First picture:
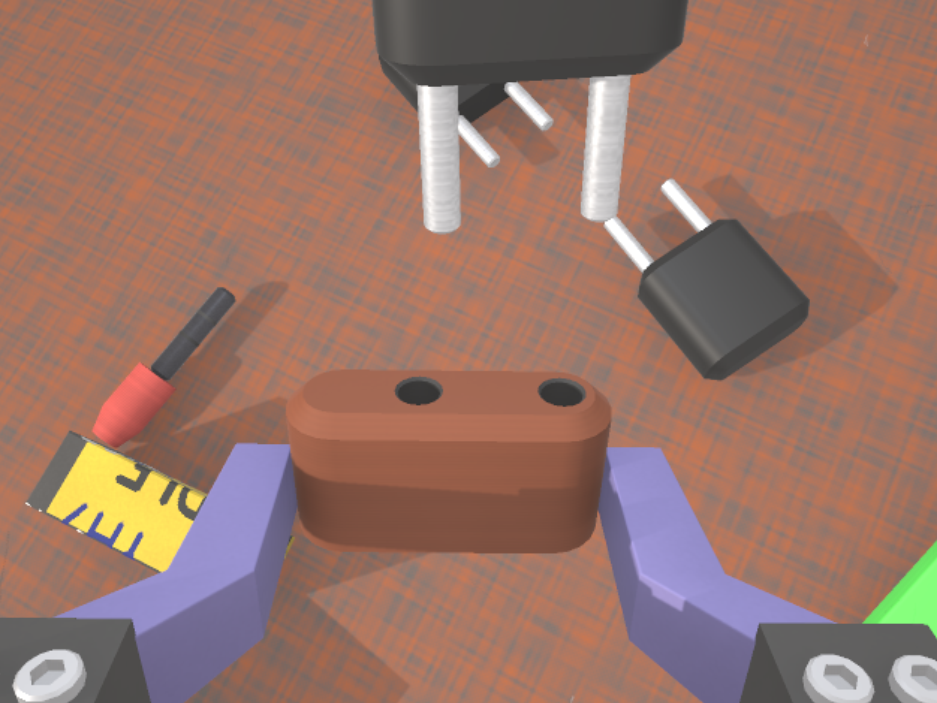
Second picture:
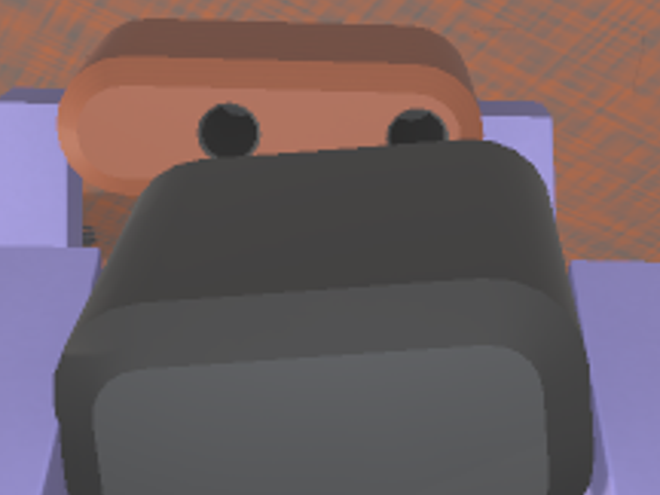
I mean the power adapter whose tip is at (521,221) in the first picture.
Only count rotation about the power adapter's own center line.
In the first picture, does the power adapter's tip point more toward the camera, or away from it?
away
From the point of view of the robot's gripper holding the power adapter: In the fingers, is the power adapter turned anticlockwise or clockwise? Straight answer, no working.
anticlockwise
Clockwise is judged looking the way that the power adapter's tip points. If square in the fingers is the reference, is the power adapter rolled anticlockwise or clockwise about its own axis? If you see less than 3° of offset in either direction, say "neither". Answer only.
anticlockwise
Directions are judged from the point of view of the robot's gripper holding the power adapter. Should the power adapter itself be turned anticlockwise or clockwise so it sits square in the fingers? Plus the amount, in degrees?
7° clockwise
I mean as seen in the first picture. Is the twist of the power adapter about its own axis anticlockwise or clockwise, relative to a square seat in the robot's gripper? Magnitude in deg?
7° anticlockwise
